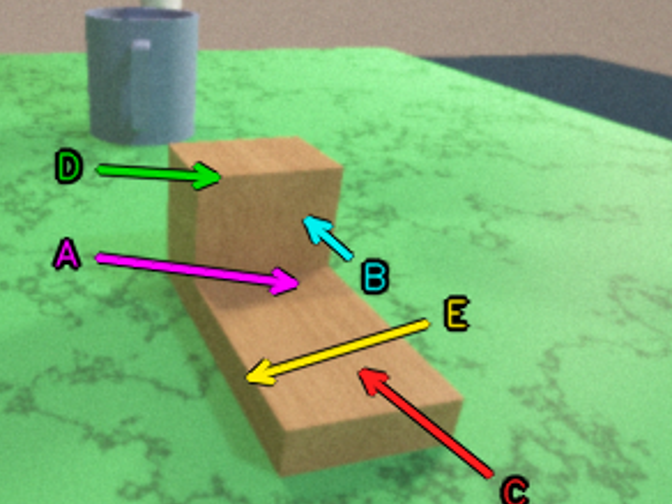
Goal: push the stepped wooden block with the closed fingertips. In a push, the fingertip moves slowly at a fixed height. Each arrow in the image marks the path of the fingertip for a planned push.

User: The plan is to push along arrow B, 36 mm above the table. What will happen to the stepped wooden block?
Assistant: It slides, and turns counterclockwise by about 25° (seen from above).
